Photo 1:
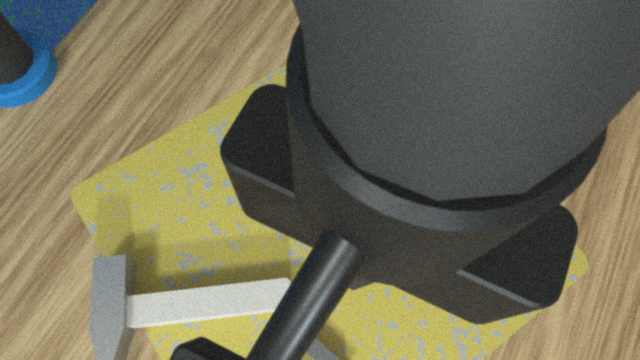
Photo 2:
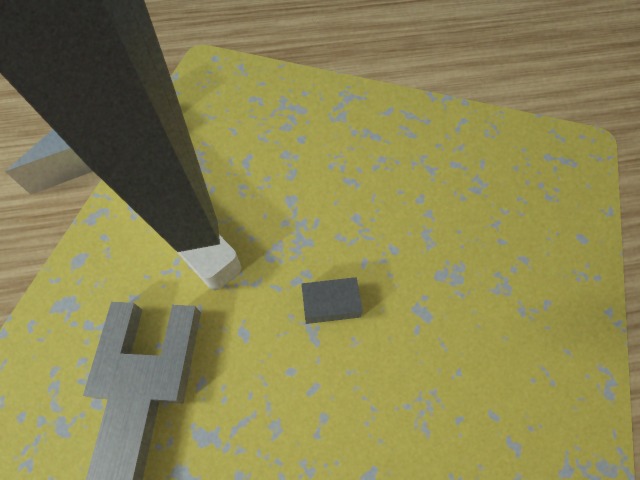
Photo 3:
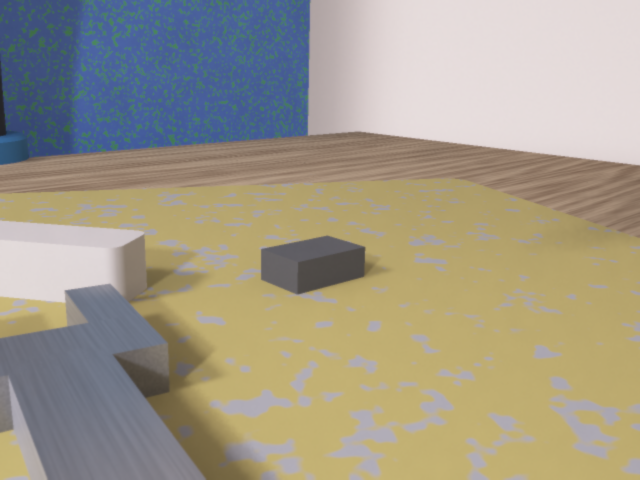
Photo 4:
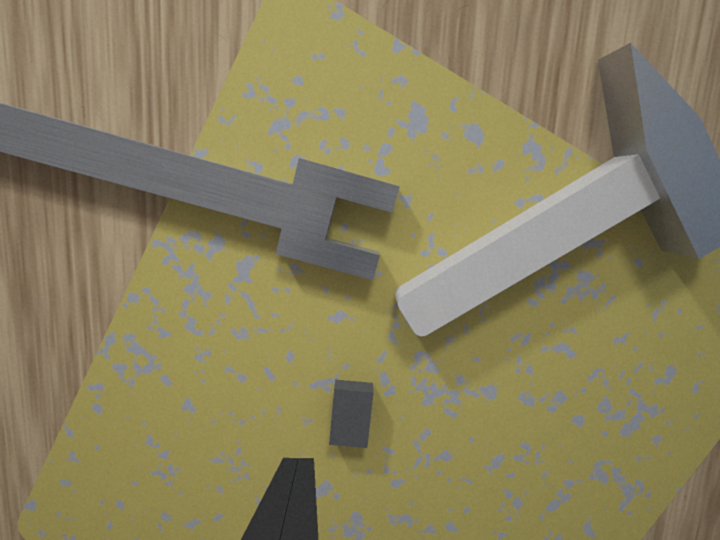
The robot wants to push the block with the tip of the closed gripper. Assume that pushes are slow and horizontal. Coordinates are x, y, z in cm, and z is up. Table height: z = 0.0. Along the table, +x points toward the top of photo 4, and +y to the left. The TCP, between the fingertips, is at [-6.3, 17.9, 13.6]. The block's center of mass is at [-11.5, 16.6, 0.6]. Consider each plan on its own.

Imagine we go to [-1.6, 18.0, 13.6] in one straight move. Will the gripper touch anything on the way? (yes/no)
no

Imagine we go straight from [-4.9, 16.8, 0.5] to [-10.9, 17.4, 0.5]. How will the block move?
It slides, and turns counterclockwise by about 20° (seen from above).

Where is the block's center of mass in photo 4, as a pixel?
[351, 413]

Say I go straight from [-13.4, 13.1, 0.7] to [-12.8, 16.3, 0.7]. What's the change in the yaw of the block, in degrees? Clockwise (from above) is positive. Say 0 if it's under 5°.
23

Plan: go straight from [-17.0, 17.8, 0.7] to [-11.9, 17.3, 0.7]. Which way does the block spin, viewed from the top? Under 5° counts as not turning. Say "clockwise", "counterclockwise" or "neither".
clockwise

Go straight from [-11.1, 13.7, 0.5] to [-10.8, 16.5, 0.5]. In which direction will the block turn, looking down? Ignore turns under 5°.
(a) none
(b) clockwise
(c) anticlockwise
c

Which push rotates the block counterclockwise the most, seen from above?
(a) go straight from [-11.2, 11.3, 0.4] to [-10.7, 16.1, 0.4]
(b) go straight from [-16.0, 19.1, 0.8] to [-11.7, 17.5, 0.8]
(a)

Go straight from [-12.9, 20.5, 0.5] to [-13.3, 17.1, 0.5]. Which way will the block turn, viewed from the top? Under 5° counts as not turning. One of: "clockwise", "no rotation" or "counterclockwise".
counterclockwise
